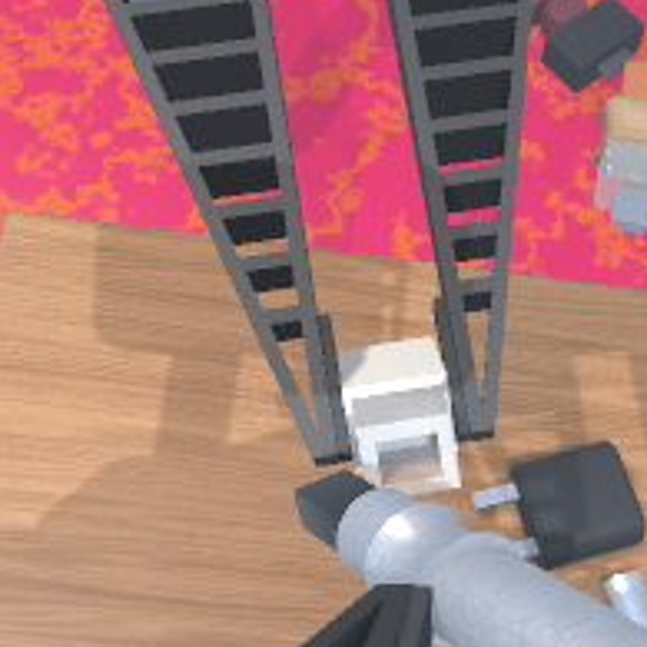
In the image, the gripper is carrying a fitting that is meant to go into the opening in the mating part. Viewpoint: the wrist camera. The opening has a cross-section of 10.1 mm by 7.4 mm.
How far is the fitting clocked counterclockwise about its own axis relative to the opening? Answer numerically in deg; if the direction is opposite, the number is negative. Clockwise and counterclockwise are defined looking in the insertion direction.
4

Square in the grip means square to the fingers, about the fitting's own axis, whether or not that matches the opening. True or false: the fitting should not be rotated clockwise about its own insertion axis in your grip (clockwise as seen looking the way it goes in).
False

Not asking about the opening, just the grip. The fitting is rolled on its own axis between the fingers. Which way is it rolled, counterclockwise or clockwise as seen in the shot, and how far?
Counterclockwise, 11°

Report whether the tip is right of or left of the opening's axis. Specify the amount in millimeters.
Left, 14.1 mm

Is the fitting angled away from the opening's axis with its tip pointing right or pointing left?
Left
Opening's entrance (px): (409, 459)
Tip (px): (322, 497)
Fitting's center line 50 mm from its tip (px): (513, 617)
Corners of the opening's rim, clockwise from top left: (375, 443), (437, 433), (443, 475), (382, 485)
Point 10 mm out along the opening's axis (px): (414, 479)
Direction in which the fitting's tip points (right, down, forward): [-0.54, -0.25, 0.80]
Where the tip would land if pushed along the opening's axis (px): (321, 463)
